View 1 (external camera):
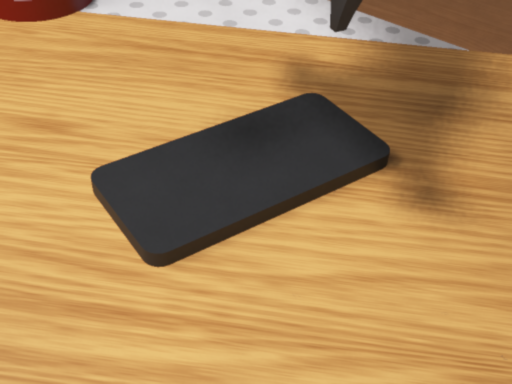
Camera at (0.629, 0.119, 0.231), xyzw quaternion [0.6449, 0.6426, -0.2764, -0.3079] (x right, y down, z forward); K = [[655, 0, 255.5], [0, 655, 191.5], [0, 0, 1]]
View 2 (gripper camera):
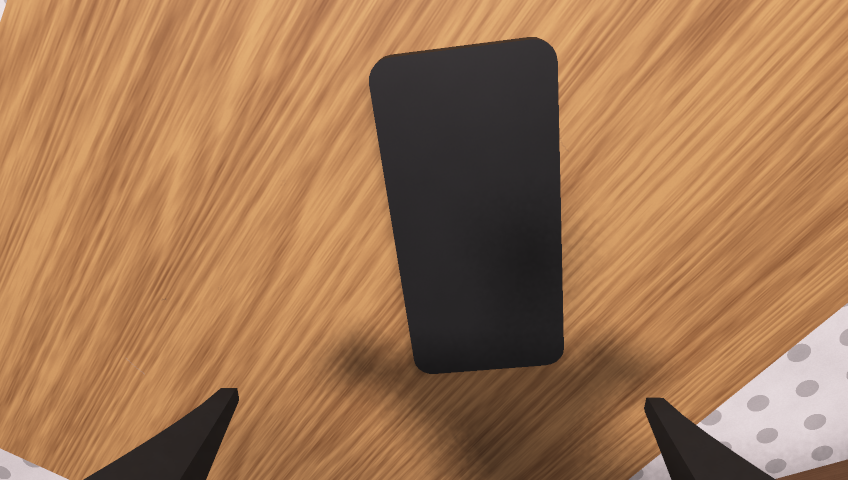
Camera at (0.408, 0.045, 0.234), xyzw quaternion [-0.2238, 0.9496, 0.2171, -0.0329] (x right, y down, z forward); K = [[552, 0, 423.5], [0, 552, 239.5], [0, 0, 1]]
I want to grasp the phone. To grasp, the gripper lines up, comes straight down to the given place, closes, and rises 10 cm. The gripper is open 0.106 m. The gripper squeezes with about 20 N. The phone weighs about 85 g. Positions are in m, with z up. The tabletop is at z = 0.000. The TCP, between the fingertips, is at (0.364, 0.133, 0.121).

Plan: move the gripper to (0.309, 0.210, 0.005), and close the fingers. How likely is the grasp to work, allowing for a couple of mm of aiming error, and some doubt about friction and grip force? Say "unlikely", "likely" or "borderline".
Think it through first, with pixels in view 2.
Open fingertips: (369, 382) and (572, 386)
Their height above the table: 0.005 m
Way in: clear.
Between the pads: nothing. They close 0.008 m to the side of it.
Answer: unlikely

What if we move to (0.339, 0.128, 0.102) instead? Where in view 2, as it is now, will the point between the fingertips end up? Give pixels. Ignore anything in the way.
(524, 372)

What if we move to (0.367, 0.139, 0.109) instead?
(421, 378)

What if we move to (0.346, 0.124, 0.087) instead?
(505, 325)

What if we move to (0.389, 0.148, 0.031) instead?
(372, 252)

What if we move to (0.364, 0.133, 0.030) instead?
(441, 245)
